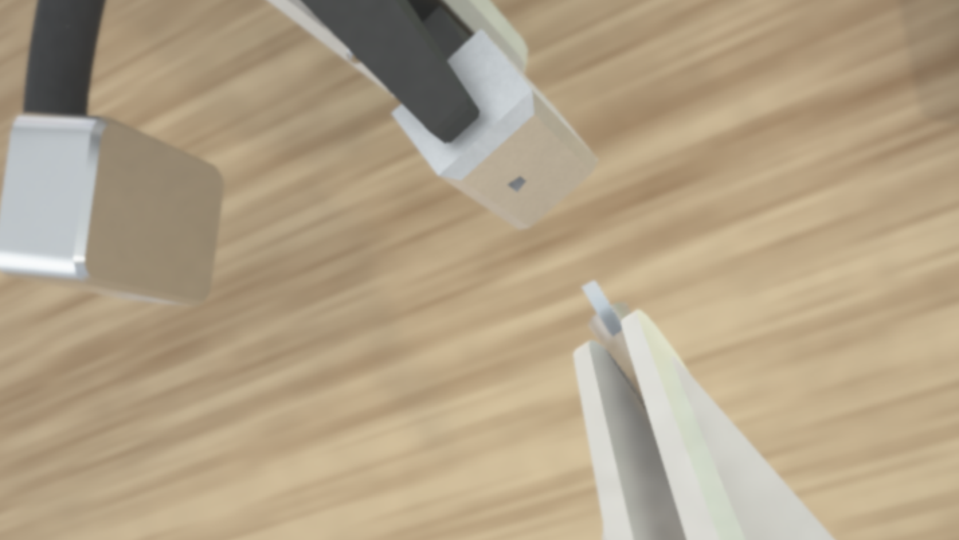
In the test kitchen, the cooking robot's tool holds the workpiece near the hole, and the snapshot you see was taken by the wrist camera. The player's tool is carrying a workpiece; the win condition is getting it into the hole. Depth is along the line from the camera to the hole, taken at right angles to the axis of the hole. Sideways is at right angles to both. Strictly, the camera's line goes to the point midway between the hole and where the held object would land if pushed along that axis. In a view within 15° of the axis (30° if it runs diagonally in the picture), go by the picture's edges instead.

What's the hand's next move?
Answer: Swing the workpiece's back end 7° to the right and 2° toward the viewer, pivoting on its leading end. Turn it 6° anticlockwise, as seen from its back end. Move the workpiece 1.0 mm to the right and 1.6 mm toward the viewer. Then guide it straight in.
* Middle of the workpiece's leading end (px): (590, 285)
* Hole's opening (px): (517, 183)
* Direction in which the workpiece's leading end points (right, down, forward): [-0.47, -0.84, 0.29]
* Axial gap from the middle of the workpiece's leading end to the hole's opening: 21.4 mm
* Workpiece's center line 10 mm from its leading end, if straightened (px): (627, 333)
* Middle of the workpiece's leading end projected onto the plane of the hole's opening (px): (515, 190)
